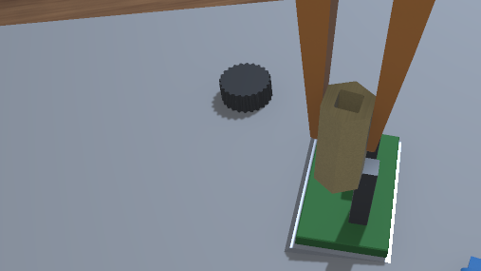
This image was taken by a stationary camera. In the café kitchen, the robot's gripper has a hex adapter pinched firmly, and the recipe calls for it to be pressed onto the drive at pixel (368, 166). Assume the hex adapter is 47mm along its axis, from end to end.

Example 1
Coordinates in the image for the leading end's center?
(338, 173)
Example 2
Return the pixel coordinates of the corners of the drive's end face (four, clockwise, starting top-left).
(359, 156), (379, 160), (377, 175), (357, 172)
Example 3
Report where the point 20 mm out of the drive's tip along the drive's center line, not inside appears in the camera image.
(374, 136)
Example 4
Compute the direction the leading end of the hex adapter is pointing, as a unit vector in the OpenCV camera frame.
[-0.15, 0.64, 0.75]
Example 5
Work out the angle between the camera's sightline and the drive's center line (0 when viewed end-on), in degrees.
40.4
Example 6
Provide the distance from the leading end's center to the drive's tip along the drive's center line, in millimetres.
2.2
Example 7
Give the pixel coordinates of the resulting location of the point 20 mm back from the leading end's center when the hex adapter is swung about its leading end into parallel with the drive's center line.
(343, 143)
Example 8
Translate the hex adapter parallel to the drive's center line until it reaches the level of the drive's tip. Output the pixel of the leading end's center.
(338, 176)
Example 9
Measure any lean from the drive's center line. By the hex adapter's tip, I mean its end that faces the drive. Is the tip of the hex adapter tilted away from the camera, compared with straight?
Yes
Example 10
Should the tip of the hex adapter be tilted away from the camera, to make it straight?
No
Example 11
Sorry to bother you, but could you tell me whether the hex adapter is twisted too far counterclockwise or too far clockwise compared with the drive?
Clockwise
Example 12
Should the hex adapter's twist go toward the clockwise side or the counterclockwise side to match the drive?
counterclockwise
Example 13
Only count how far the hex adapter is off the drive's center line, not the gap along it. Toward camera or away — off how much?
9.0 mm toward the camera.
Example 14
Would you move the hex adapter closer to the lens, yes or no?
No
